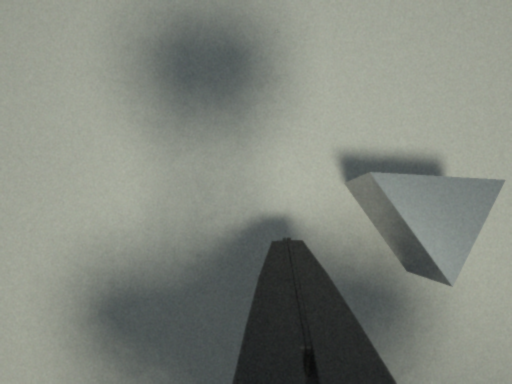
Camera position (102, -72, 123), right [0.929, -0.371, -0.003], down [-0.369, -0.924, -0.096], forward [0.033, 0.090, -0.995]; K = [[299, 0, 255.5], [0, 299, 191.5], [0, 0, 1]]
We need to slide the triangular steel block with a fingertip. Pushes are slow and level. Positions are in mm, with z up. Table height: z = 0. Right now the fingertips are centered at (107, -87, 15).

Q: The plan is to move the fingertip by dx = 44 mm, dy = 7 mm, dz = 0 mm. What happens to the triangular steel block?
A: It slides, and turns clockwise by about 25° (seen from above).

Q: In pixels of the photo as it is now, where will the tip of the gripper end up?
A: (392, 189)

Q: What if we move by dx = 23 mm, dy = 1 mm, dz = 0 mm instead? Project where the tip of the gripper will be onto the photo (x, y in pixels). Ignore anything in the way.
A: (343, 226)

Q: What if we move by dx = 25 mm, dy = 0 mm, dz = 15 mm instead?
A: (365, 230)
